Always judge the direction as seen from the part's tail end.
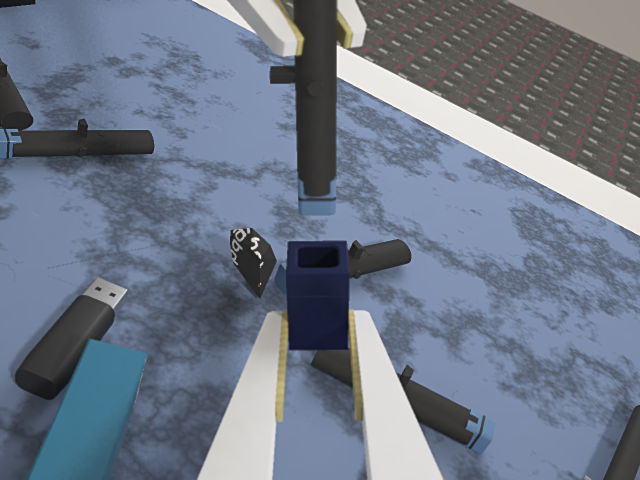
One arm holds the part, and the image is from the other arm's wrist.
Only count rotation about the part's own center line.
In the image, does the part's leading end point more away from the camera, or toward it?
away
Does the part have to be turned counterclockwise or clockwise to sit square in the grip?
counterclockwise
